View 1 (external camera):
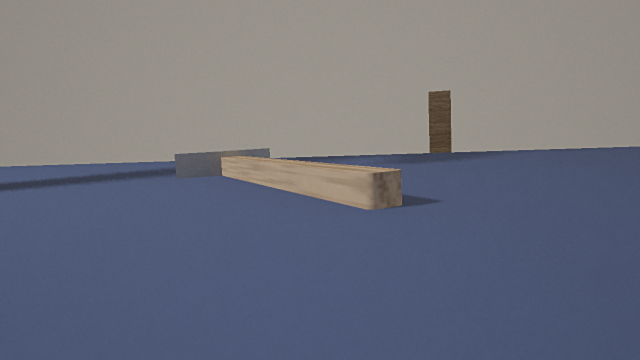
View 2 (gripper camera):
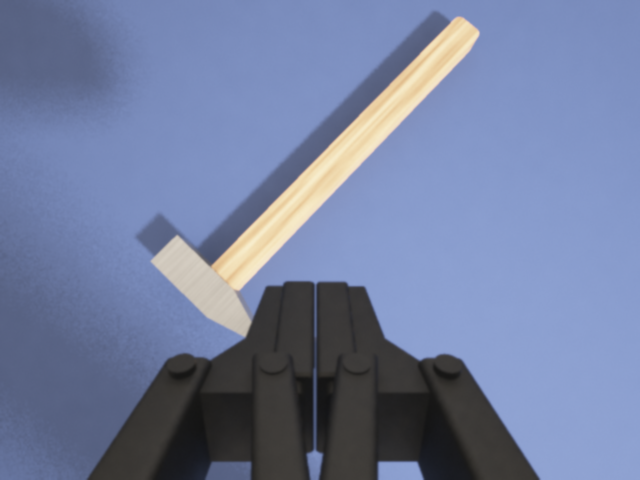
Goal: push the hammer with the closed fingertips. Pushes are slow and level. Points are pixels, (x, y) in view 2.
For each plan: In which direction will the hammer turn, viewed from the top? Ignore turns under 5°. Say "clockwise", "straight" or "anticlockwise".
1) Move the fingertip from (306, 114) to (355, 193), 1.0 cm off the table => clockwise
